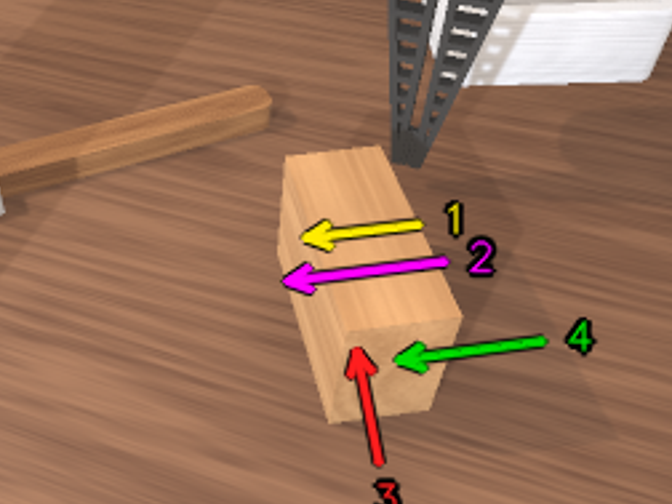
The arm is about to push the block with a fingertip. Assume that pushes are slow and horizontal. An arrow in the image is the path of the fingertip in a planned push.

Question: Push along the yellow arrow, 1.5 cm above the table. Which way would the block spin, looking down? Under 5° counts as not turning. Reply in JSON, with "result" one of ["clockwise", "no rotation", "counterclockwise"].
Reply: {"result": "counterclockwise"}
